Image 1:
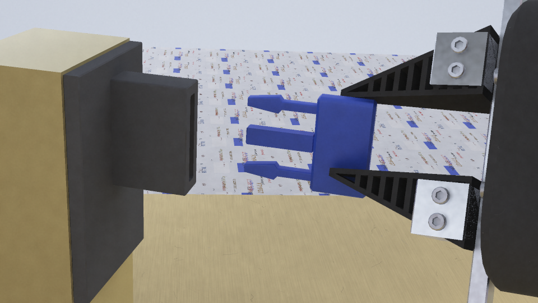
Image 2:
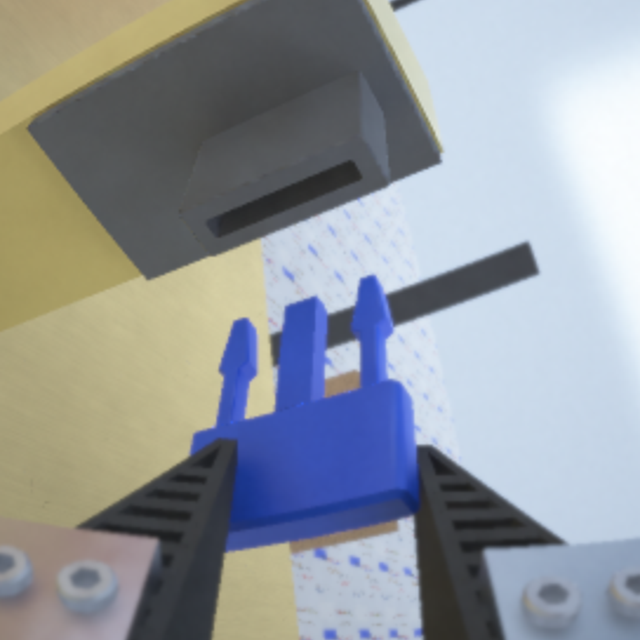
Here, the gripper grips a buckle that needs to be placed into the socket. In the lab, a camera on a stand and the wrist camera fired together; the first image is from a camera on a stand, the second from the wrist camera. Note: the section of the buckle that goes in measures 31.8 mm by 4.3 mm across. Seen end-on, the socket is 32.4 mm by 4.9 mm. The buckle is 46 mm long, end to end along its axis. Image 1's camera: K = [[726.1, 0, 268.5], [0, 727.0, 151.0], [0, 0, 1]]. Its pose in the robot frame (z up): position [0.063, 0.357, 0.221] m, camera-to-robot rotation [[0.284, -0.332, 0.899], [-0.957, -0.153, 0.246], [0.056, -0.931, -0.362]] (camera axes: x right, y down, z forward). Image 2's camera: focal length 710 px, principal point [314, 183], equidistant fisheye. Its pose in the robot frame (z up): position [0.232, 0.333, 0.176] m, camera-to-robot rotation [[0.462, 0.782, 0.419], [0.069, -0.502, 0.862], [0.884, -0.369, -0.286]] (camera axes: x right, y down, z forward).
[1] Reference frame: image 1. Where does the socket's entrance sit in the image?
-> [191, 138]
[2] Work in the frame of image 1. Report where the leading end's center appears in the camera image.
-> [247, 133]
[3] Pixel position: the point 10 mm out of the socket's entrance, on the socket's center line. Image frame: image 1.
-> [218, 141]
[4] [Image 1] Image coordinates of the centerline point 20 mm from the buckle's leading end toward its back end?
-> [300, 140]
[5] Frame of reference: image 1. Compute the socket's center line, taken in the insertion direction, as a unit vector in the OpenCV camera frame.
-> [-0.97, -0.13, 0.19]
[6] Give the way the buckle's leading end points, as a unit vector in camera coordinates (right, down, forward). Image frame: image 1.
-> [-0.97, -0.13, 0.19]
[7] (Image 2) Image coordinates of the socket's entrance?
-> [281, 200]
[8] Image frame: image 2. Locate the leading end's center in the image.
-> [306, 306]
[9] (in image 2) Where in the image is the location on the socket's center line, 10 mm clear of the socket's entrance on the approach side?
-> [276, 232]
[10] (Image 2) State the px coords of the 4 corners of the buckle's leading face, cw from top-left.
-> [231, 321], [374, 273], [384, 289], [243, 336]
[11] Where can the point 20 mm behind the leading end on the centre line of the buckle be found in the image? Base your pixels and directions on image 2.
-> [300, 391]
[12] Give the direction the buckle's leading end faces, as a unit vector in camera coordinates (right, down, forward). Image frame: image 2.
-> [0.04, -0.55, 0.83]
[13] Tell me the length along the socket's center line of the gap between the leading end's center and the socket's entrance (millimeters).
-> 17.2
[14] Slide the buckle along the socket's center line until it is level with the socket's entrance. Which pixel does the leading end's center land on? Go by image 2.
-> [310, 246]
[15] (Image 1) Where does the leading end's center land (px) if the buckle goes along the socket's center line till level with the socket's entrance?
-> [202, 128]
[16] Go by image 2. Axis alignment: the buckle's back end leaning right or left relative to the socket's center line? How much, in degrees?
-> 0°
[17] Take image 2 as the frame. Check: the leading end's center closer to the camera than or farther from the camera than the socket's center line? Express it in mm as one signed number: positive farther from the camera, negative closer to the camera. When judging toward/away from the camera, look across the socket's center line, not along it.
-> 10.5
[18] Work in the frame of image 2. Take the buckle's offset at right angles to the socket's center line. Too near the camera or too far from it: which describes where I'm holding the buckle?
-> Too far from it.
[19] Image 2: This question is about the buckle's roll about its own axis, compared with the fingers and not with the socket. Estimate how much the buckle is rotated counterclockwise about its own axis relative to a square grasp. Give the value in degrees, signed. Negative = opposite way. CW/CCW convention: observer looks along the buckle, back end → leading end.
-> 27
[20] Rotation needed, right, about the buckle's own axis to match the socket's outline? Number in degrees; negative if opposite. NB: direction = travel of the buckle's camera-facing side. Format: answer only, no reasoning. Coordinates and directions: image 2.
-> -1
